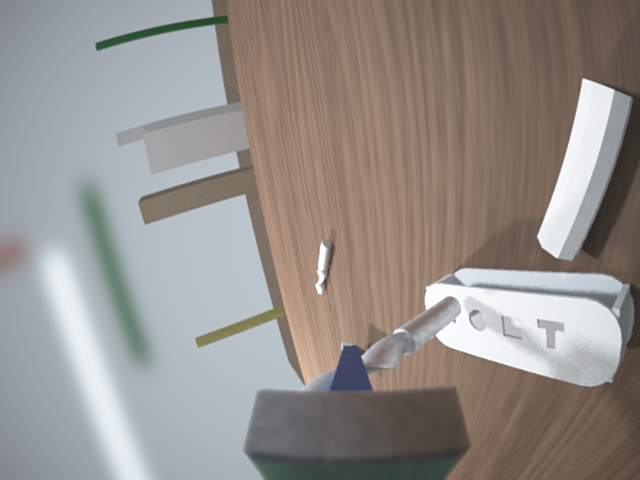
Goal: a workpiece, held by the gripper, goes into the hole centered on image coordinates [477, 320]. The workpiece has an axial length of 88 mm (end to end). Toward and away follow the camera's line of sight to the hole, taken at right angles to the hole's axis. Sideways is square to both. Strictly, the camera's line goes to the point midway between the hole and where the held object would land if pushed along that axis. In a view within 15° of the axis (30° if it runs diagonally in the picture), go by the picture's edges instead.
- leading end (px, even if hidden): [452, 306]
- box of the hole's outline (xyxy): [468, 309, 487, 331]
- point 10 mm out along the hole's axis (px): [464, 330]
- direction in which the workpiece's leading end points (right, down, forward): [0.78, -0.21, 0.59]
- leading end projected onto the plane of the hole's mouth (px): [462, 299]
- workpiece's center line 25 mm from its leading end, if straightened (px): [413, 330]

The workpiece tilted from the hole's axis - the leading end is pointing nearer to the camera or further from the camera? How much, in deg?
further, 14.2 degrees

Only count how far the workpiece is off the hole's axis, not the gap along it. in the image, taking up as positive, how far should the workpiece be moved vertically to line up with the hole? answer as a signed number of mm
-12.9 mm
